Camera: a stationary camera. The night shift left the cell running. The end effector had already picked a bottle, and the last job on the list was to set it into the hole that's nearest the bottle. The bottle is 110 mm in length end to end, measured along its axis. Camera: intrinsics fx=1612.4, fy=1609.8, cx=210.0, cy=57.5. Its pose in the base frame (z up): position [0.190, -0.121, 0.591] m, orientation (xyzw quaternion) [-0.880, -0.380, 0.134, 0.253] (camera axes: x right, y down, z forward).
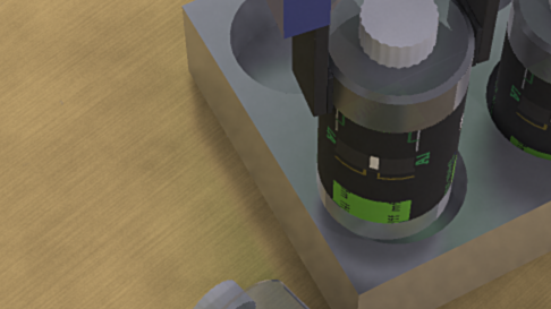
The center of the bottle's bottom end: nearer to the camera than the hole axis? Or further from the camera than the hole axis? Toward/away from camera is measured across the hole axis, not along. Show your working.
Lower end at (383, 182), hole at (392, 177)
Gap along the axis ≈ 10.4 mm
Pushed straight in, it lands at (382, 195)
Its miss has a component of 18.7 px nearer to the camera
Scale that way ≈ 2.31 px/mm
Offset = 18.7 / 2.31 = 8.1 mm
=> Nearer
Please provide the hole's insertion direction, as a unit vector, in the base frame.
[0.00, 0.00, -1.00]
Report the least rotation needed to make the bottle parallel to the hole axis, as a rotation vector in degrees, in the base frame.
[0, 0, 0]
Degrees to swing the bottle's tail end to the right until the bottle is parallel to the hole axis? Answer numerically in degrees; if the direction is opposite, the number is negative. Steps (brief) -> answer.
Lower end at (383, 182)
50 mm back along its center line: (390, 112)
If it were straight, that would be at (390, 112)
The difference has a component of 0.0 px to the left
At about 2.9 px/mm, that's 0.0 / 2.9 = 0.0 mm
Its tail end leans asin(0.0 / 50) = 0° that way
=> 0
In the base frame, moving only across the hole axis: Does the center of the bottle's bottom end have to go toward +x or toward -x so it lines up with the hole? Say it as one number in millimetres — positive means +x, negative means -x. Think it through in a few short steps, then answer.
Move to the right ≈ 3.3 mm, along [0.78, 0.63, 0.00]
Move further from the camera ≈ 8.1 mm, along [-0.63, 0.78, 0.00]
x: 3.3 × 0.78 + 8.1 × -0.63 = -2.5 mm
=> -2.5
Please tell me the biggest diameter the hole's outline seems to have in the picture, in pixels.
149
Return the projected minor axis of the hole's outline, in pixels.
129
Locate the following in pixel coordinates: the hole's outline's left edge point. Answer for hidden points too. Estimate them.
(319, 169)
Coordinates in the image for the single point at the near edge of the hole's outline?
(386, 243)
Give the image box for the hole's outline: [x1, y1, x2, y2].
[319, 114, 467, 243]
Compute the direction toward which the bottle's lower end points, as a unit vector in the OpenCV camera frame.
[0.04, 0.55, 0.84]
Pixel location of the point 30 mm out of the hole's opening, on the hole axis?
(397, 137)
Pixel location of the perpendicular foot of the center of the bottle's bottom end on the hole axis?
(394, 164)
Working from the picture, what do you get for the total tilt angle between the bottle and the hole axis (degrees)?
0
